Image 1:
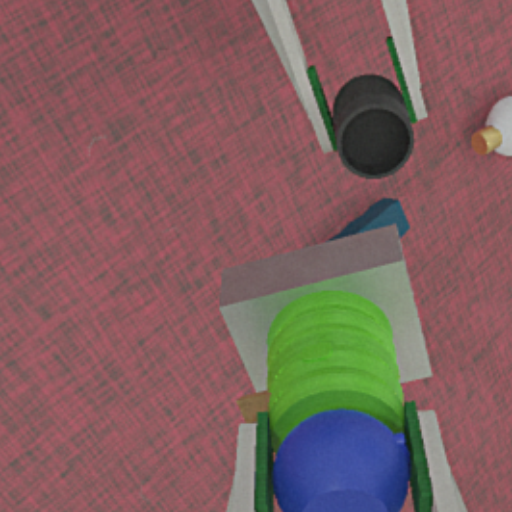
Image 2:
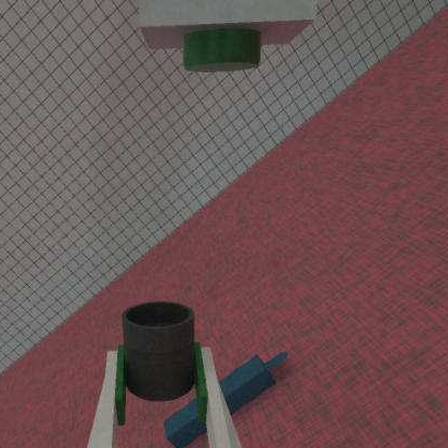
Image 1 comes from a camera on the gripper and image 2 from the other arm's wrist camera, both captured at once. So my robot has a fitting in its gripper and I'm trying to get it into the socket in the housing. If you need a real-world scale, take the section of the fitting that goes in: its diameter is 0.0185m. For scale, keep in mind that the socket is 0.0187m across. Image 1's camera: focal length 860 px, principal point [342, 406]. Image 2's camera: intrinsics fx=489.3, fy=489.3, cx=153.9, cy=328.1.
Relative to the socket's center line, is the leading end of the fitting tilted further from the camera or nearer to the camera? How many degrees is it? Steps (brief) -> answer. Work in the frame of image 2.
If it were straight, the fitting would be seen about 94° from end-on
It's seen about 96° from end-on
Its tail end leans 96 - 94 = 2° further from the camera, so its leading end points nearer to the camera
Answer: 2 deg nearer
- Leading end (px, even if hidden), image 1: [325, 287]
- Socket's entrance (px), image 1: [375, 142]
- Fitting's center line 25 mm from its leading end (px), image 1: [331, 358]
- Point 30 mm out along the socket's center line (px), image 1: [386, 192]
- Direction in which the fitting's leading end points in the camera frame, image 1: [-0.06, -0.67, 0.74]
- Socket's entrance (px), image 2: [157, 314]
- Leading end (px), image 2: [221, 67]
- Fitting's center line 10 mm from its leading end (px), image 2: [222, 19]
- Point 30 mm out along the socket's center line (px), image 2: [154, 210]
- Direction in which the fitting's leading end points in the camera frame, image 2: [0.03, 0.93, 0.37]
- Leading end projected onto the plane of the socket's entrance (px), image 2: [216, 311]
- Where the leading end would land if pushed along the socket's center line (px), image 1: [315, 164]
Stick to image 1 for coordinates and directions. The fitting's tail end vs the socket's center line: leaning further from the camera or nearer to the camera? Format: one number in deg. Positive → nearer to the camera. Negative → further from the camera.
-2
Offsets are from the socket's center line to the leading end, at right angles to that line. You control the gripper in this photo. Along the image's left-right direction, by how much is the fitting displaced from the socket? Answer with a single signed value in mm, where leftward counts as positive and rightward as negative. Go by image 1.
+16.9 mm
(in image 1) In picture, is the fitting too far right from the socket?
No
